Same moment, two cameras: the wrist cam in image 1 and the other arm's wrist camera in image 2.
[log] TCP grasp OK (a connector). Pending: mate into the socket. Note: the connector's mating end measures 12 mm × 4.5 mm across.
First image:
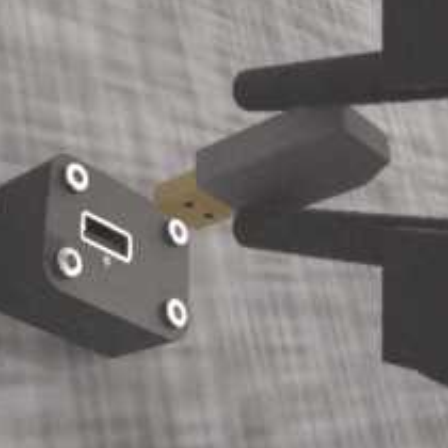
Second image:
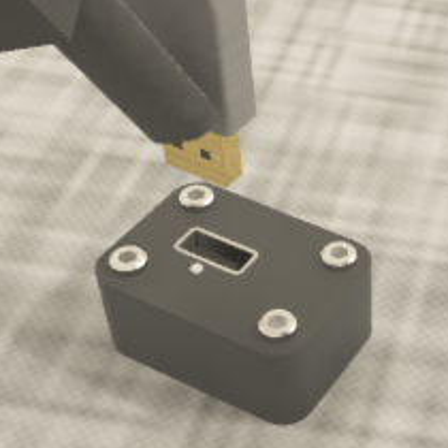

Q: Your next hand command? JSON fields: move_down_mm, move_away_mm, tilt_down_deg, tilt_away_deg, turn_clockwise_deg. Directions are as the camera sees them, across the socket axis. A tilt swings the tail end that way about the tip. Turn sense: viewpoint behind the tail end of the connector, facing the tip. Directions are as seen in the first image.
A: {"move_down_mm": 0.1, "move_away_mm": 0.0, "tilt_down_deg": 0, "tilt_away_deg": 0, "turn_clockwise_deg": 0}

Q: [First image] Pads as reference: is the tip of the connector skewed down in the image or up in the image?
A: down

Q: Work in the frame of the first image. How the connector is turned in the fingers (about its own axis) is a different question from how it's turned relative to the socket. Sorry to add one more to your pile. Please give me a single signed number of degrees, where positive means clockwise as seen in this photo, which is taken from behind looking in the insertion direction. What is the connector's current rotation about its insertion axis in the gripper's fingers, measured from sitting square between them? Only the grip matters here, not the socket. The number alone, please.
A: 25.6

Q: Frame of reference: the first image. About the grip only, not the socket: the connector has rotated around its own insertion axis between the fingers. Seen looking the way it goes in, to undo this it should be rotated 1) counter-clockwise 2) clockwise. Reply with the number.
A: 1
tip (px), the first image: (175, 208)
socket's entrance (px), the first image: (106, 236)
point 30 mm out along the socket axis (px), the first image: (227, 188)
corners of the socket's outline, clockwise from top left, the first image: (84, 213), (128, 236), (127, 259), (83, 236)
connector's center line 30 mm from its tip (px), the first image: (315, 152)
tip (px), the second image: (204, 169)
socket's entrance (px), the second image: (216, 250)
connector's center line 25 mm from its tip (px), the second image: (185, 36)
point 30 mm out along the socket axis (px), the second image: (196, 109)
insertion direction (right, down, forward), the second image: [-0.07, 0.73, 0.68]
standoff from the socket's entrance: 18 mm
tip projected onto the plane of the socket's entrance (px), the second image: (215, 250)
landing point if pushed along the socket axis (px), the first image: (106, 236)
